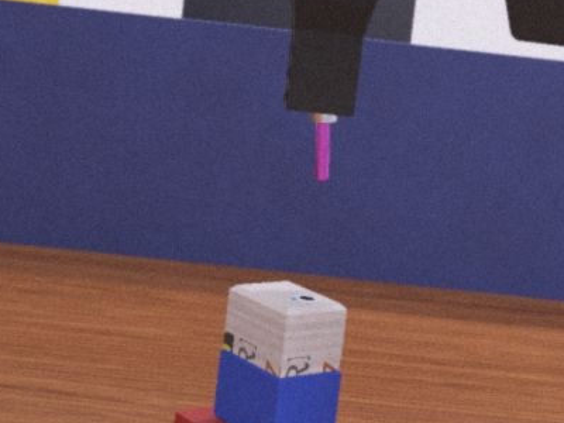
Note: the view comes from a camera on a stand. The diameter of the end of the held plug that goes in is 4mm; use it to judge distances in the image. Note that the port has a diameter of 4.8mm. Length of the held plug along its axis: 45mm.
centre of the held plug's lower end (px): [321, 179]
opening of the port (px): [307, 298]
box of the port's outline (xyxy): [299, 296, 314, 300]
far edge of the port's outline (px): [307, 296]
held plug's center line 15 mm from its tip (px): [322, 130]
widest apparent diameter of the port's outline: 16 px
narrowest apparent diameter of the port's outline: 4 px
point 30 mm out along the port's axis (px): [318, 201]
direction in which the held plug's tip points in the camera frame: [-0.01, 0.99, 0.15]
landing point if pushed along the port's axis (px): [308, 298]
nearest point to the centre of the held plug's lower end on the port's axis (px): [320, 179]

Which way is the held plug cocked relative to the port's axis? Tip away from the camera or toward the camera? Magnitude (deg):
away, 4 degrees

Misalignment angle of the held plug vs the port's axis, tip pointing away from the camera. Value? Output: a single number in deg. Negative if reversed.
4

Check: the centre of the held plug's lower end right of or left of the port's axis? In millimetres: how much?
right, 0.3 mm

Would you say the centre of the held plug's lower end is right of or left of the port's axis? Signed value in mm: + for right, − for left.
0.3

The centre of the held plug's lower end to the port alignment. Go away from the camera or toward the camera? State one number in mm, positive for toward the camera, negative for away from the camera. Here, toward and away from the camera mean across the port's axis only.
0.5

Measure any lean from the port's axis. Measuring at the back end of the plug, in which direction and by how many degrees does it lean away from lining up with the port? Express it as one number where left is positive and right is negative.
+6°

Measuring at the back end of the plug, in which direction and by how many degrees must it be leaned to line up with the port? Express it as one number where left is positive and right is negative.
-6°
